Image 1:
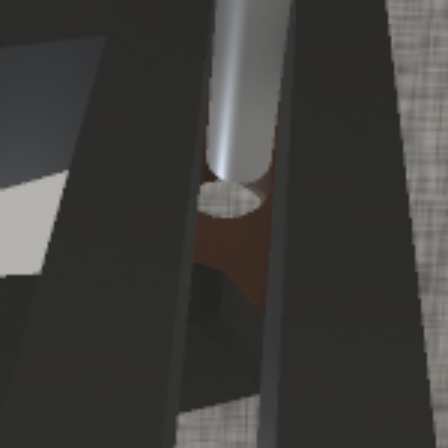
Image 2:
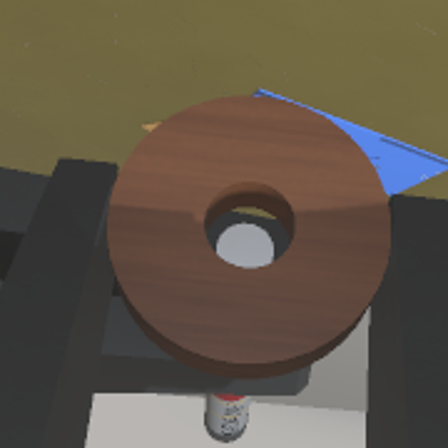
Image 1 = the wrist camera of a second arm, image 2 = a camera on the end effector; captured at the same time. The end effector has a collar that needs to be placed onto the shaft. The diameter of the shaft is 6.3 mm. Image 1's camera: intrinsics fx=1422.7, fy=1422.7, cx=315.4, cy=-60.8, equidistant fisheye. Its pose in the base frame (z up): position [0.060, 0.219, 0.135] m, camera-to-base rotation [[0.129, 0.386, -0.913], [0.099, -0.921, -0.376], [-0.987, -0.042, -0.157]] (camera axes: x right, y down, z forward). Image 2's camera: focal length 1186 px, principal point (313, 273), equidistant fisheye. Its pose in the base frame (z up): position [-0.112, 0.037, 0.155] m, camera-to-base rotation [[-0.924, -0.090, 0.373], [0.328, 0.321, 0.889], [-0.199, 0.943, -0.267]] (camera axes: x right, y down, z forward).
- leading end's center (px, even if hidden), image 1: (225, 178)
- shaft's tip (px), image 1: (238, 156)
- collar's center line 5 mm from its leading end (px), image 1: (223, 205)
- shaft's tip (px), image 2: (245, 250)
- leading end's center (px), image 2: (247, 247)
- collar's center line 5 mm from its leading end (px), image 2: (248, 231)
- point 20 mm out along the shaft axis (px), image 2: (253, 181)
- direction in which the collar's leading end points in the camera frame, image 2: [-0.09, 0.30, 0.95]
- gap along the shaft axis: 4.3 mm
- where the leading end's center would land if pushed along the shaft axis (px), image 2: (245, 260)
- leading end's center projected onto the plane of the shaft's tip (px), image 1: (227, 154)
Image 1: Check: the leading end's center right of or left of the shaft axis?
left
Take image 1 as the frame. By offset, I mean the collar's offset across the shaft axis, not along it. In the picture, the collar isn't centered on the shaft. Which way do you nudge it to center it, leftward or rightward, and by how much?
Rightward, 1.1 mm
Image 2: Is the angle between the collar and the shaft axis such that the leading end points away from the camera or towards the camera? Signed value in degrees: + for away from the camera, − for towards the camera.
0
